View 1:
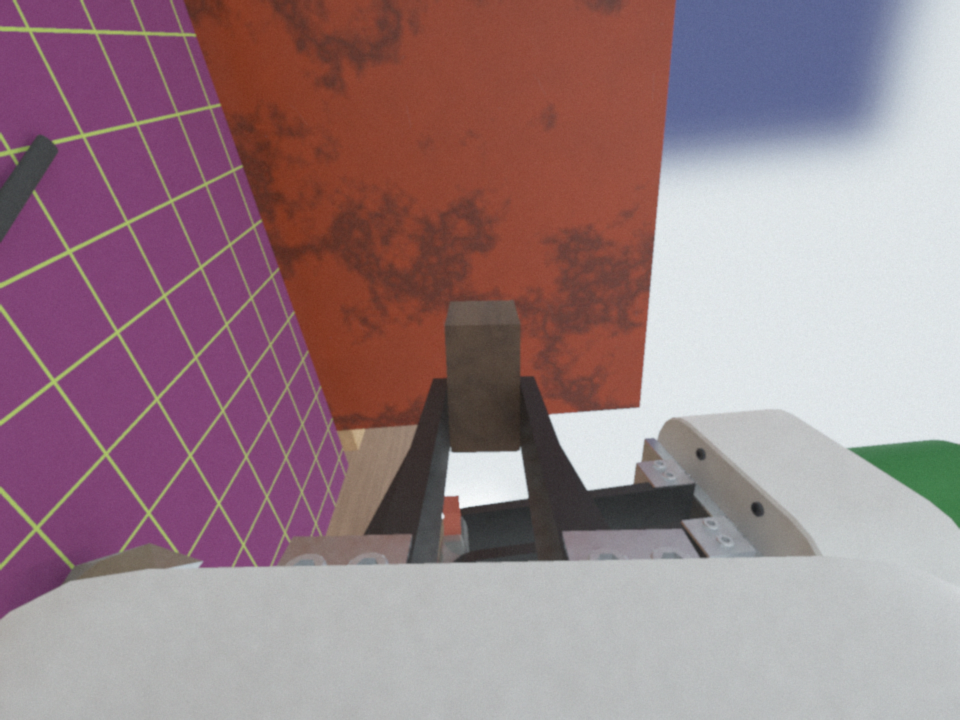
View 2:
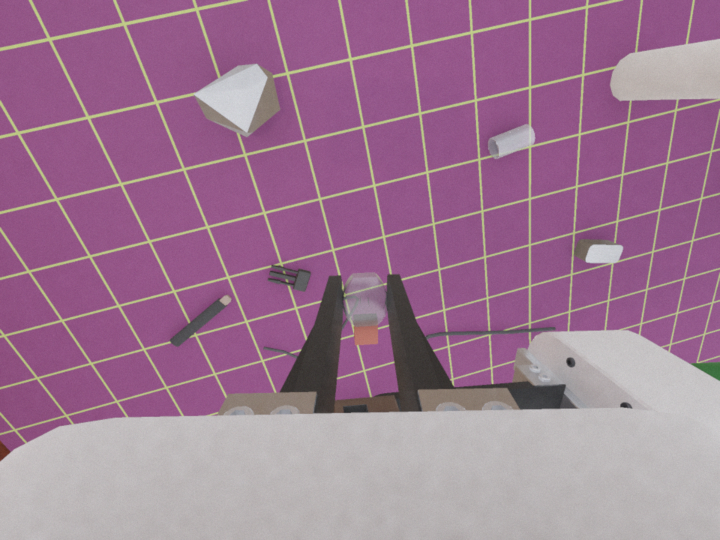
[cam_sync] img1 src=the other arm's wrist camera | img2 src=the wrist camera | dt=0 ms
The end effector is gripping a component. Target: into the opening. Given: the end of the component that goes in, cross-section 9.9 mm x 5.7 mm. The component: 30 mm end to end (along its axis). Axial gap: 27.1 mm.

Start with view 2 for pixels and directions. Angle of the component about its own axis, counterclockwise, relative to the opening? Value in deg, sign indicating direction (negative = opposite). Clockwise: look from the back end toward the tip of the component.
-3.9

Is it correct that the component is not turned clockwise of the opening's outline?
No

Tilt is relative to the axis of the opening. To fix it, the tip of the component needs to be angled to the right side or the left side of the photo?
It needs to be angled to the left side.

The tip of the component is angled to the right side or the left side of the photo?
It is angled to the right side.

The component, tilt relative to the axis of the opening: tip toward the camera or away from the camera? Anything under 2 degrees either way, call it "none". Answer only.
none

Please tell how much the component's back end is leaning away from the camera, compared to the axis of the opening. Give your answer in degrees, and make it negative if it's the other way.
0.3

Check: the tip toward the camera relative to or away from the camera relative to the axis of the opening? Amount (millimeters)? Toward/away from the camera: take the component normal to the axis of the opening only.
away, 10.9 mm

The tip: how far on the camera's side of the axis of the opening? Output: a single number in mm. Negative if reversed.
-10.9

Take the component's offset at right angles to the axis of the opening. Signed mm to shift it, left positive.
4.0 mm

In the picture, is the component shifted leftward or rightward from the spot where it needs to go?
It's shifted rightward.
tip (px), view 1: (451, 504)
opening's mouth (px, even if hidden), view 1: (479, 424)
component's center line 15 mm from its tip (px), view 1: (452, 538)
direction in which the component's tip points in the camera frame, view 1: [-0.01, -0.93, -0.37]
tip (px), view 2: (365, 341)
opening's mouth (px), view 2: (355, 410)
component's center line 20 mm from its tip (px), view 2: (364, 298)
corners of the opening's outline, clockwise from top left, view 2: (343, 406), (366, 404), (368, 413), (344, 416)
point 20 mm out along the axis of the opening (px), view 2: (356, 370)
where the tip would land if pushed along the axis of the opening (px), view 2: (365, 393)
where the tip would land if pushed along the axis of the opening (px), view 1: (447, 433)

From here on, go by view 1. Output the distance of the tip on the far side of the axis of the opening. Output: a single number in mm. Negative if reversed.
-5.1

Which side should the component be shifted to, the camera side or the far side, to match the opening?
The far side, 5.1 mm.

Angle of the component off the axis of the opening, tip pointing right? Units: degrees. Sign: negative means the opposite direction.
0.5

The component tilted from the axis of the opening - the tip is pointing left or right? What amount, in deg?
right, 0.5 degrees
